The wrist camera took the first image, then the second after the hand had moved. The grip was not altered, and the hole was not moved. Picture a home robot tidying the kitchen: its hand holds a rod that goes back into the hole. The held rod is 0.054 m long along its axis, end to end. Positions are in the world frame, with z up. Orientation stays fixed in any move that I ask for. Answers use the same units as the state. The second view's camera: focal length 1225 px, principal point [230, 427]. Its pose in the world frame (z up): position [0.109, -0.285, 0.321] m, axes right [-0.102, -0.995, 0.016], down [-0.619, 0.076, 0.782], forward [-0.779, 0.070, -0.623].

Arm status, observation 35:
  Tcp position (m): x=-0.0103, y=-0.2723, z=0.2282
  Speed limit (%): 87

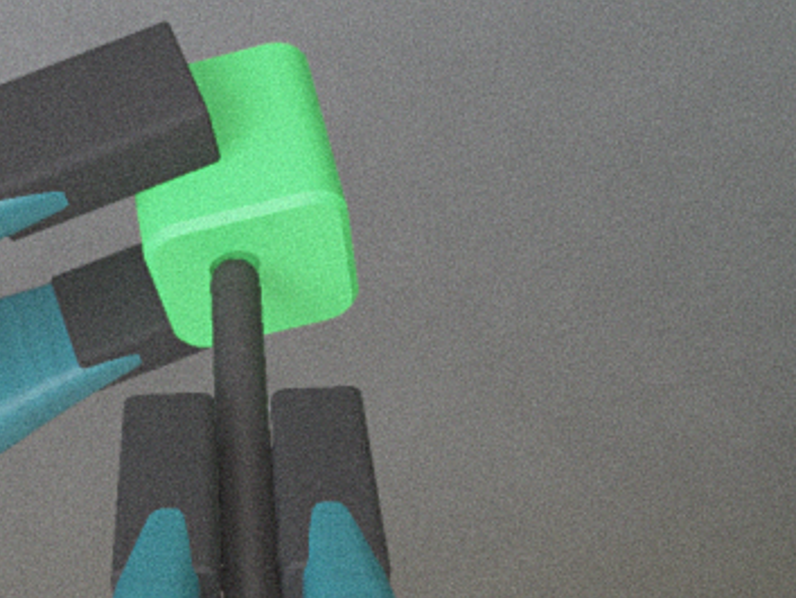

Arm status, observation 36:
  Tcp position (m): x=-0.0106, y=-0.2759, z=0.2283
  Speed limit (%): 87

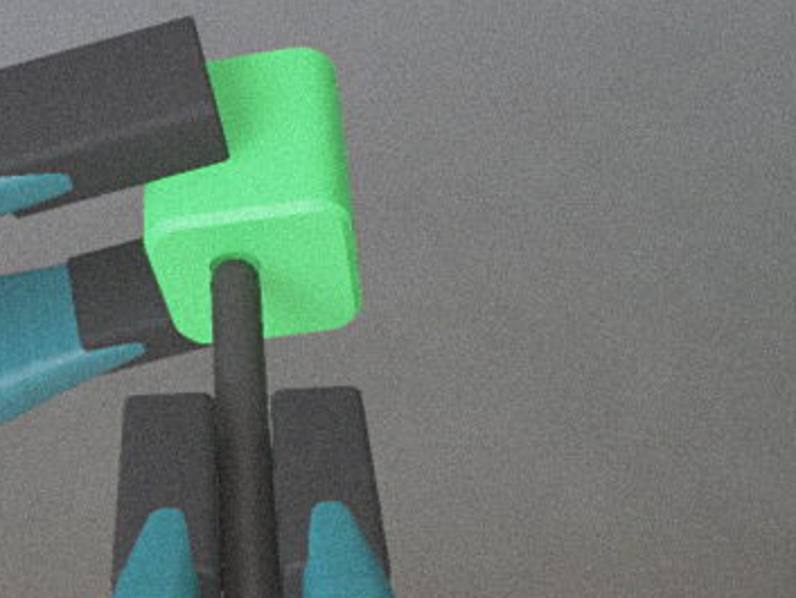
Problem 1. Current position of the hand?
x=-0.0106, y=-0.2759, z=0.2283
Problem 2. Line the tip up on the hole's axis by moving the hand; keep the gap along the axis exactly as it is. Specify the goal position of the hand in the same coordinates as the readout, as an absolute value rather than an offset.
x=-0.0119, y=-0.2759, z=0.2281
